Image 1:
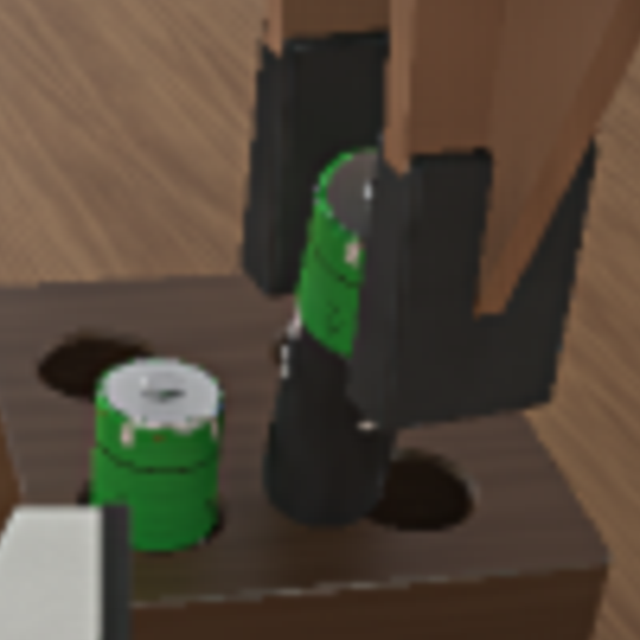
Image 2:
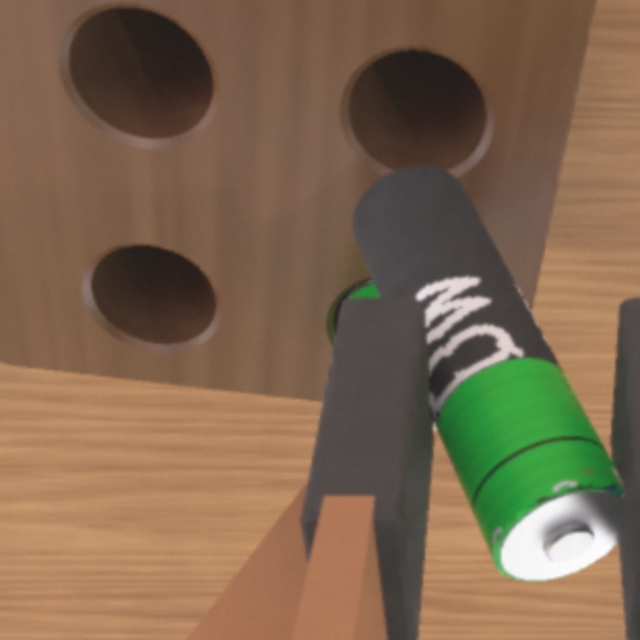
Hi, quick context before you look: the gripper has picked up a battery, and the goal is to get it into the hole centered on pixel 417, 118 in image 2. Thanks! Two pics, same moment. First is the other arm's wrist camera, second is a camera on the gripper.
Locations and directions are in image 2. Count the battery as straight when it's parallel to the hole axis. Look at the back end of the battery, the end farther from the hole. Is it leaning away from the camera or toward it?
Away
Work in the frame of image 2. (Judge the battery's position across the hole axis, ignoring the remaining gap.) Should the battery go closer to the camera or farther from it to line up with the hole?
Closer
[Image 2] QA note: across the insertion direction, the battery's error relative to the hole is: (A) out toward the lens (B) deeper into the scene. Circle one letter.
B
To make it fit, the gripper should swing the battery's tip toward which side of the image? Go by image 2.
Right
